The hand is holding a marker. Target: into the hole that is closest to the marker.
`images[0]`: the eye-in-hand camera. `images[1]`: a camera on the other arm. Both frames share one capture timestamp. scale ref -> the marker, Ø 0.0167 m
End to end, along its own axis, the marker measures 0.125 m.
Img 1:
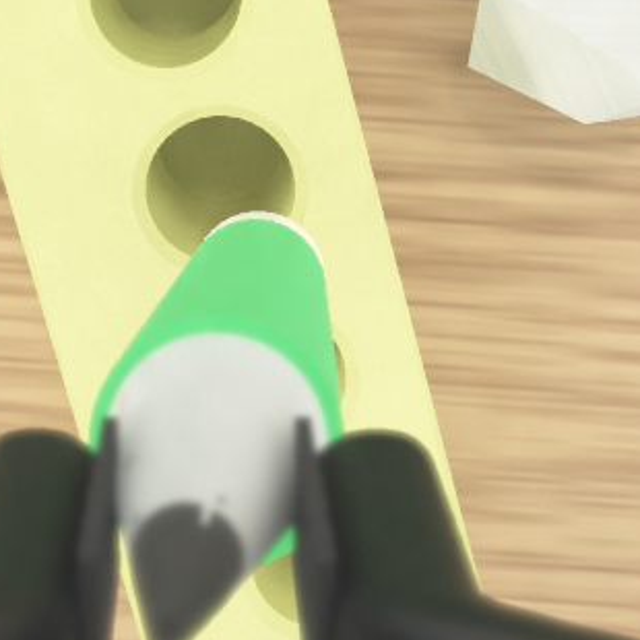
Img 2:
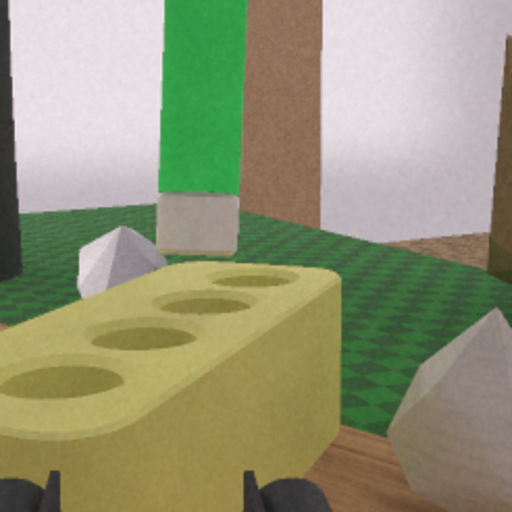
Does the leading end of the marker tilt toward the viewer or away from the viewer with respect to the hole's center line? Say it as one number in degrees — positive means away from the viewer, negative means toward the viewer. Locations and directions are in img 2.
-9
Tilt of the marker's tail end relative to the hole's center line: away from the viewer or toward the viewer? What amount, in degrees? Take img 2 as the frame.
away, 9 degrees
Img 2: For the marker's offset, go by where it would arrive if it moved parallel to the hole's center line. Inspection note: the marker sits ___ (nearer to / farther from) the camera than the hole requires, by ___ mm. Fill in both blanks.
Nearer to, 9.4 mm
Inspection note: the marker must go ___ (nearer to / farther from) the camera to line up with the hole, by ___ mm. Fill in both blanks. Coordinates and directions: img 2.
Farther from, 9.4 mm
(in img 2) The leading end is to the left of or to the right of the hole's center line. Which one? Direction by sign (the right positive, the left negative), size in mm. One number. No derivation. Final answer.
-1.6
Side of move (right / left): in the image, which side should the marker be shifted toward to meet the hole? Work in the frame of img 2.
Right
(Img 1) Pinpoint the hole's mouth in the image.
(220, 192)
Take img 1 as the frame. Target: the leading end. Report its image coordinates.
(258, 276)
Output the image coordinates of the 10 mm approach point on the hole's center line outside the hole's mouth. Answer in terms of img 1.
(219, 209)
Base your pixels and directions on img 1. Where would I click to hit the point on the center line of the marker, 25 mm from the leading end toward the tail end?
(251, 303)
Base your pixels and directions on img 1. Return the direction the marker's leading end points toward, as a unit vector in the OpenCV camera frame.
[0.07, 0.00, 1.00]
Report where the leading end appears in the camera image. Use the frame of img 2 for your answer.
(196, 254)
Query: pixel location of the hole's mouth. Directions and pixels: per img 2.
(204, 301)
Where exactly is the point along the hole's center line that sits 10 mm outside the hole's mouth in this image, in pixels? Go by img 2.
(203, 256)
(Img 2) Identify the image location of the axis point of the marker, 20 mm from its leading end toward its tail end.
(199, 156)
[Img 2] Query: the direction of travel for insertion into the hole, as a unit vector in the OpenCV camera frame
[0.04, 0.98, 0.21]
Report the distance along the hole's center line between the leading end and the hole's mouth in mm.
12.2 mm
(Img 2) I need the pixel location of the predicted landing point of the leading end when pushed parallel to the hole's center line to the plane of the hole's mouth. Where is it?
(197, 311)
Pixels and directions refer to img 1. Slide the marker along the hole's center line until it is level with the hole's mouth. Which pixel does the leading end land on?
(256, 251)
